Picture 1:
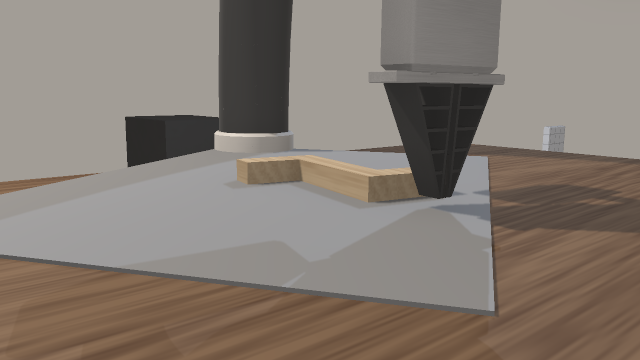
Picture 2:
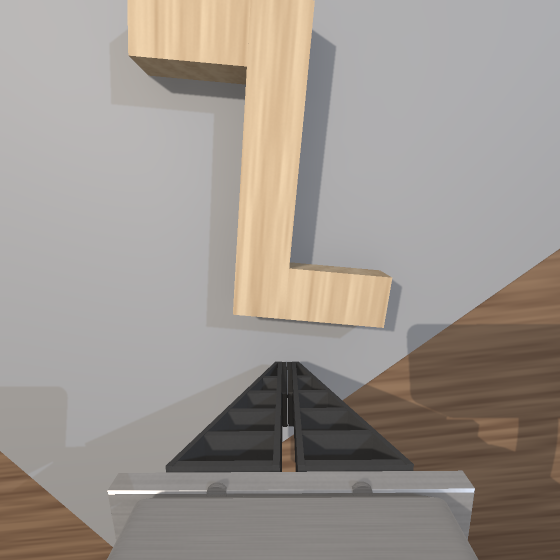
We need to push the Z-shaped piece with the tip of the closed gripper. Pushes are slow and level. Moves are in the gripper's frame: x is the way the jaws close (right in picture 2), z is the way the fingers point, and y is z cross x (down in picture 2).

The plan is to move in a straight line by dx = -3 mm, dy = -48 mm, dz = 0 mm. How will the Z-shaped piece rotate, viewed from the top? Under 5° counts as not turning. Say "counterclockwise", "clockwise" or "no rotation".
no rotation

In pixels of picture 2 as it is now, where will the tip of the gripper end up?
(277, 273)
